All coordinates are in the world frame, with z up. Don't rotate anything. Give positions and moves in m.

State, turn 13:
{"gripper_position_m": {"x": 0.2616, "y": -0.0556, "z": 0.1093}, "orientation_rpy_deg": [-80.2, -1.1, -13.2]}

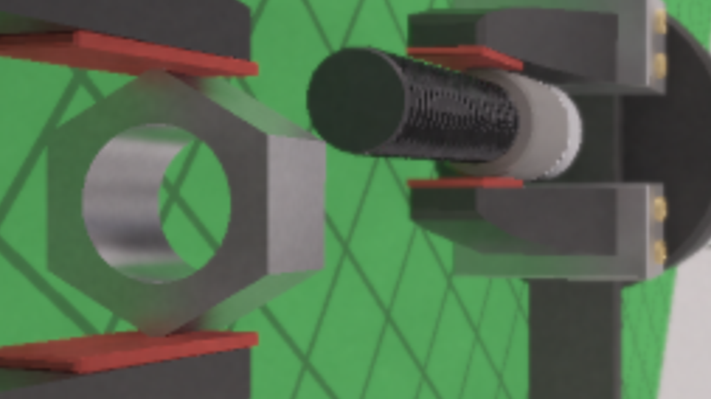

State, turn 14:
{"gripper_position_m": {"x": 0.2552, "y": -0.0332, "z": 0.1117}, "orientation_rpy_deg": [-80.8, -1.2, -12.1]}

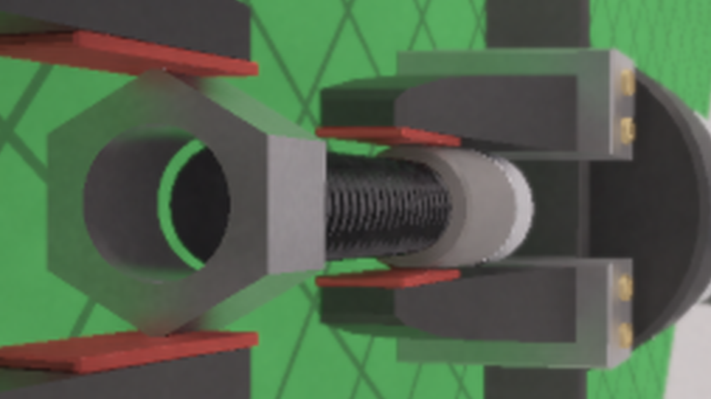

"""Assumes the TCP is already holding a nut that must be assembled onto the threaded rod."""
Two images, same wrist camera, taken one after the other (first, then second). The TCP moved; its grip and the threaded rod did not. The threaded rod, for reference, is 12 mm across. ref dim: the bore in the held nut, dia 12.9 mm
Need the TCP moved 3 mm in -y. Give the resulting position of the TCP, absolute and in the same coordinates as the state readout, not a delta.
{"x": 0.2552, "y": -0.0362, "z": 0.1117}

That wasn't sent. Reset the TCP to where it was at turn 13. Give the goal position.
{"x": 0.2616, "y": -0.0556, "z": 0.1093}

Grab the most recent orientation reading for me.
[-80.8, -1.2, -12.1]
